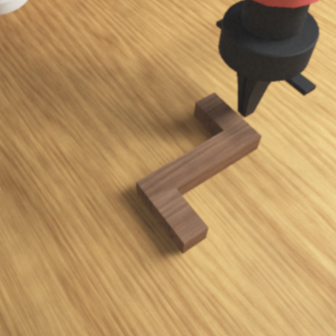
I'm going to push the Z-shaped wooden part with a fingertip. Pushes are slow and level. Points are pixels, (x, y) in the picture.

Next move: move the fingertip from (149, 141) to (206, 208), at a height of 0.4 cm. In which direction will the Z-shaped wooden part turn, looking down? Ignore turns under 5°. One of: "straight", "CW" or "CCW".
CCW
